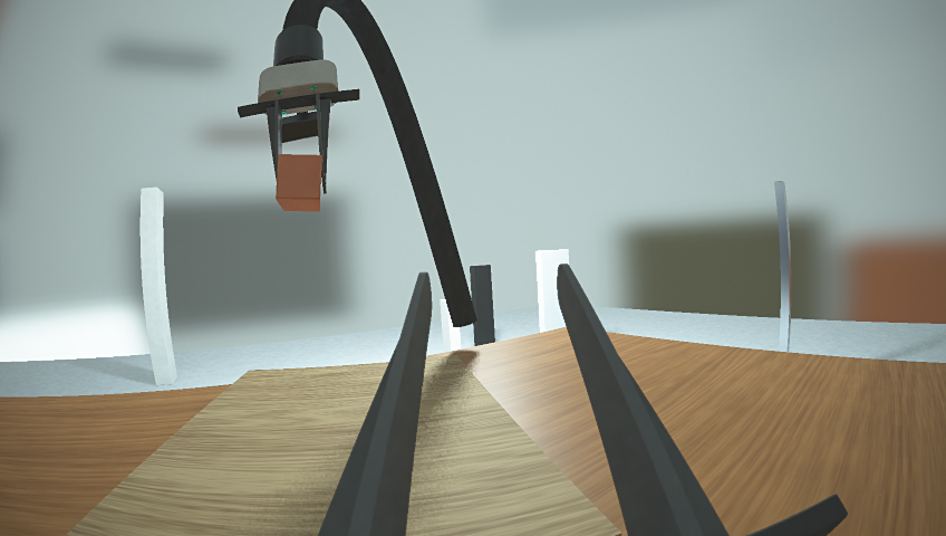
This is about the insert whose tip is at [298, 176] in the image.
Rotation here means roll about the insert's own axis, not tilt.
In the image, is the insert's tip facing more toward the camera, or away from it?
toward
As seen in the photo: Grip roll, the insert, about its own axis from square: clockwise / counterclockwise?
clockwise
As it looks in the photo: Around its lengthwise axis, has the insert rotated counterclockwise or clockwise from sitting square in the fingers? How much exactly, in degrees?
clockwise, 9 degrees
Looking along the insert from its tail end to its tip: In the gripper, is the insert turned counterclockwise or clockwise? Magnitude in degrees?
counterclockwise, 9 degrees
